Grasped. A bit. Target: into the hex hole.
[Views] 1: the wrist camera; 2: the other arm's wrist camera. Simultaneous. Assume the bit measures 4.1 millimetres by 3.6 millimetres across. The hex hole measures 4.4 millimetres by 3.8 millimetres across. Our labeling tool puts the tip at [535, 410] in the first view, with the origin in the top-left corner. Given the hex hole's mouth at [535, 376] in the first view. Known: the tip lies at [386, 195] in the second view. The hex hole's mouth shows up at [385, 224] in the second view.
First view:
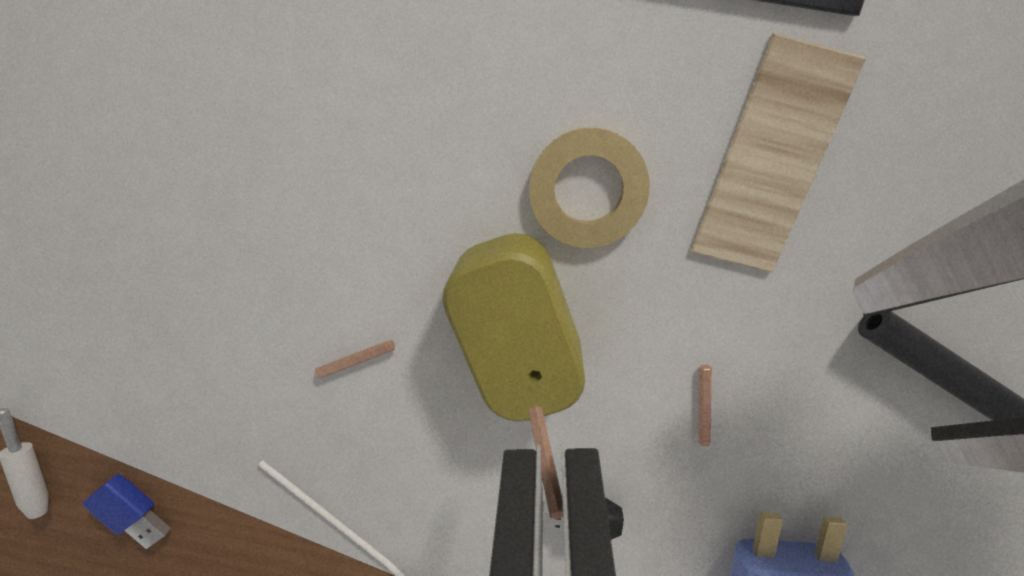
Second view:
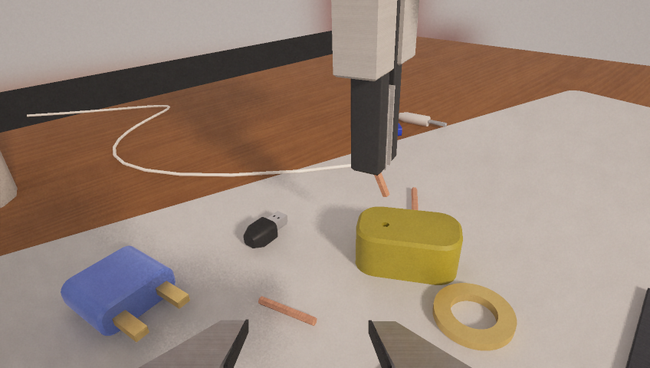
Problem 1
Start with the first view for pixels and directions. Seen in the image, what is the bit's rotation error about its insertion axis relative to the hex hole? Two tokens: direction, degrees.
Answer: clockwise 16

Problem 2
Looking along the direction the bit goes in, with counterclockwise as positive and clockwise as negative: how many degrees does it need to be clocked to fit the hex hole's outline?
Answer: 16°

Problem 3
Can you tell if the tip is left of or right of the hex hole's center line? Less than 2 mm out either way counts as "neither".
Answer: neither

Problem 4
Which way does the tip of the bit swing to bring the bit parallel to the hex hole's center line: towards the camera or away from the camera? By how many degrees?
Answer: away, 18 degrees

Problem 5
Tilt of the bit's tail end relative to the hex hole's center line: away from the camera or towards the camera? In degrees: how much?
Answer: away, 18 degrees

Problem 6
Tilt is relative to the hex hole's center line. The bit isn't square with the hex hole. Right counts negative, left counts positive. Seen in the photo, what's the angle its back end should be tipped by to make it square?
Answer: 12°

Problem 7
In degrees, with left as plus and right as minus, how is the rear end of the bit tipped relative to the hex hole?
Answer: -12°

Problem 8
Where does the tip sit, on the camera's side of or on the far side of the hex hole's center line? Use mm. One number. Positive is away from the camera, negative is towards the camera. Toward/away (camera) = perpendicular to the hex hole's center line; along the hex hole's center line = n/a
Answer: 0.4
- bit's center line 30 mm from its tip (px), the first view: [557, 512]
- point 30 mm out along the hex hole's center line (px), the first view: [532, 434]
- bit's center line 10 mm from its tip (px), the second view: [379, 178]
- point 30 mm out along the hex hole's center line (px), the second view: [388, 174]
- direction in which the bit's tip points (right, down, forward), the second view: [0.39, 0.80, 0.45]
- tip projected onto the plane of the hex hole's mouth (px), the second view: [384, 224]
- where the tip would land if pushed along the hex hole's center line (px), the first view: [536, 377]
